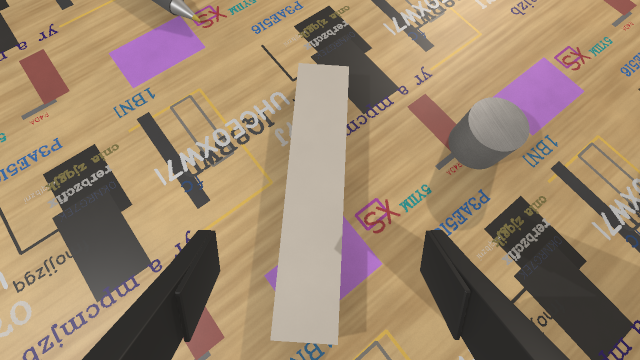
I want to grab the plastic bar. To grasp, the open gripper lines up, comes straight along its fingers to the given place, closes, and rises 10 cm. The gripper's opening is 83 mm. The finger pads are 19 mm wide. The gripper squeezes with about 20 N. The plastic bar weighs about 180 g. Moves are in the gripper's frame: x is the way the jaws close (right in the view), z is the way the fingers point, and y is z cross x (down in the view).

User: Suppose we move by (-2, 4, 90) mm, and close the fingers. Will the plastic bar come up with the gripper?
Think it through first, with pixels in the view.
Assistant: Open fingertips: (253, 178) and (376, 179)
Their height above the table: 31 mm
Way in: clear.
The fingers overlap it by 1 mm from their tips.
They meet a corner or a slope.
That's too steep for friction to hold.
Answer: No
